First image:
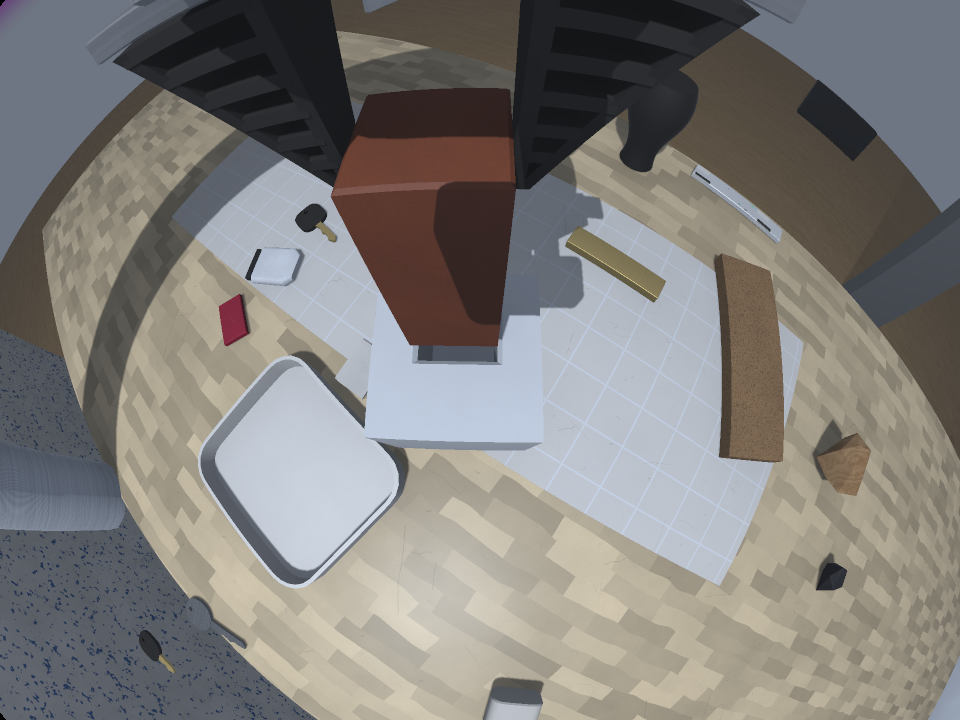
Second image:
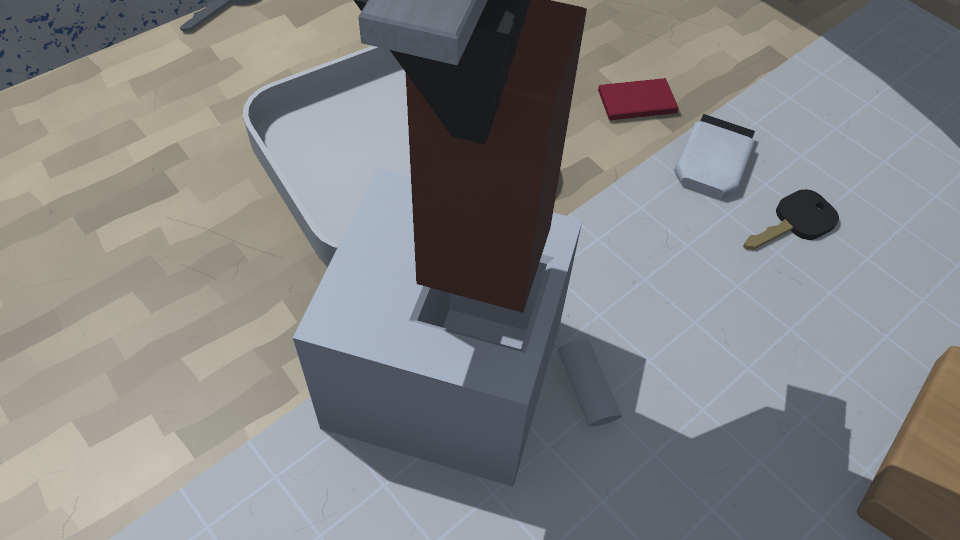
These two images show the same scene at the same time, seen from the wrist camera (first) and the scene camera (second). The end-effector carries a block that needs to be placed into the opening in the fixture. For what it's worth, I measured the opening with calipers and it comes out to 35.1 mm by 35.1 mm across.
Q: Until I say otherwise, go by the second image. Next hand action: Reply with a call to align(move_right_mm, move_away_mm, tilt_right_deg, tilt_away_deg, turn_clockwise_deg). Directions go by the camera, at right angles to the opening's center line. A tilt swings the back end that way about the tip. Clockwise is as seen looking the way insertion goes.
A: align(0.3, -0.4, 0, 0, 0)
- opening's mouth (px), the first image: (458, 322)
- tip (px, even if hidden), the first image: (455, 306)
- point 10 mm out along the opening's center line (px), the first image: (457, 313)
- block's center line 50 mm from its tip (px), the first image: (443, 232)
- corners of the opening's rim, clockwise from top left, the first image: (422, 287), (497, 287), (497, 360), (416, 359)
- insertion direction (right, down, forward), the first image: [-0.01, 0.29, 0.96]
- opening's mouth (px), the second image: (484, 288)
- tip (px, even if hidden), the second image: (485, 257)
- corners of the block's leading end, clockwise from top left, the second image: (452, 207), (546, 231), (520, 311), (420, 284)
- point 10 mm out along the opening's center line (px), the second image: (485, 271)
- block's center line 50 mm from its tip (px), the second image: (492, 147)
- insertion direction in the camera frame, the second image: [-0.03, 0.57, 0.82]
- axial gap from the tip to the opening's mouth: 17.3 mm
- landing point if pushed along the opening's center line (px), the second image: (483, 287)
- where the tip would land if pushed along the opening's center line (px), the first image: (457, 322)
